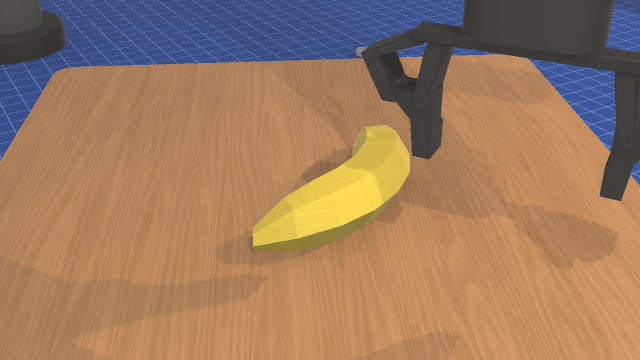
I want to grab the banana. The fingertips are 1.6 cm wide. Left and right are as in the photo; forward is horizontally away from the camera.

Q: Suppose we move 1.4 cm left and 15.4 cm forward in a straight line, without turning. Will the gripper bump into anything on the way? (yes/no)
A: no
